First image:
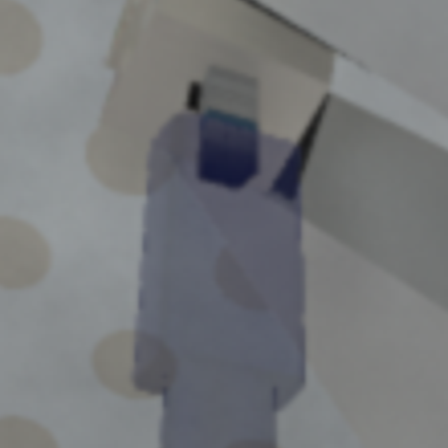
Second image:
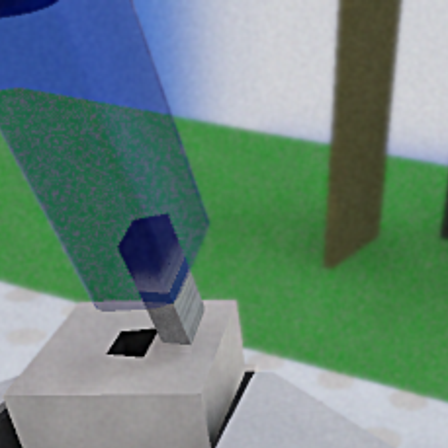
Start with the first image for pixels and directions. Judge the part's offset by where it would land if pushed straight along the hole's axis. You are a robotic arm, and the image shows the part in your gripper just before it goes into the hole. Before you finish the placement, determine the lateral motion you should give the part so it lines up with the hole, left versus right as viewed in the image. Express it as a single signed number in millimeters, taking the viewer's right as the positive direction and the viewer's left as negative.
-0.9 mm

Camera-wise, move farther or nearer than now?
Farther

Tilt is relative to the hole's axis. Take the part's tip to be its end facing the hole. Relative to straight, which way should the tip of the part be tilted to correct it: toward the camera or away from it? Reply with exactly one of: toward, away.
away

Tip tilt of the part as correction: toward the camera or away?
As correction, the tip should be tilted 10° away from the camera.

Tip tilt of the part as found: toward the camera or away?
As found, the tip is tilted 10° toward the camera.

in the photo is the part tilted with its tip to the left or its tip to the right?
left
